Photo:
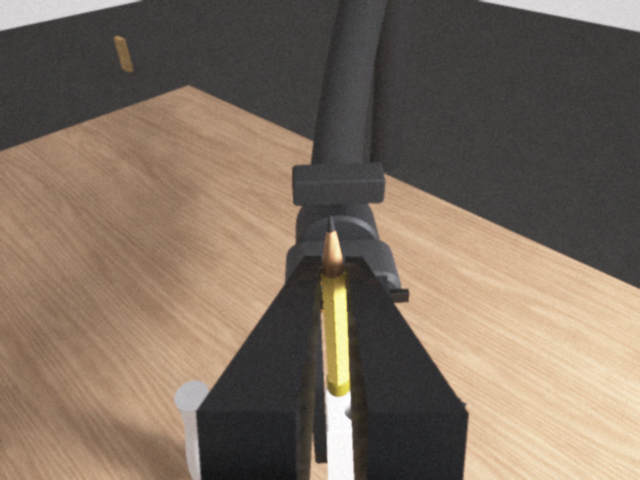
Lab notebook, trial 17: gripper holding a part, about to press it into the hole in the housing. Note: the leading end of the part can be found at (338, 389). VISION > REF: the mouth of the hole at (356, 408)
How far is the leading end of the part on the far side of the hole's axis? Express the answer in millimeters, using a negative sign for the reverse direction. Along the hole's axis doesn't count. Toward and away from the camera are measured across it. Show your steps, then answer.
Leading end at (338, 389), hole at (356, 408)
Gap along the axis ≈ 10.9 mm
Pushed straight in, it lands at (338, 404)
Its miss has a component of 3.4 px farther from the camera
Scale that way ≈ 1.92 px/mm
Offset = 3.4 / 1.92 = 1.8 mm
So: 1.8
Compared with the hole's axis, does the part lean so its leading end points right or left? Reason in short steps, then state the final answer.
Leading end at (338, 389)
50 mm back along its center line: (334, 307)
If it were straight, that would be at (339, 308)
The difference has a component of 4.5 px left
At about 2.59 px/mm, that's 4.5 / 2.59 = 1.7 mm
Its rear end leans asin(1.7 / 50) = 2° that way, so its leading end points right
So: right
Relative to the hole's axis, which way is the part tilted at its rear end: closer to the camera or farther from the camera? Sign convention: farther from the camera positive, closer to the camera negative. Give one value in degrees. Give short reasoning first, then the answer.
Leading end at (338, 389)
50 mm back along its center line: (334, 307)
If it were straight, that would be at (339, 308)
The difference has a component of 0.7 px farther from the camera
At about 1.84 px/mm, that's 0.7 / 1.84 = 0.4 mm
Its rear end leans asin(0.4 / 50) = 0° that way
So: 0
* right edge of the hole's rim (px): (370, 408)
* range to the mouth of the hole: 23.0 cm
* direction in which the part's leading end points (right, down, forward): [0.04, 0.82, 0.57]
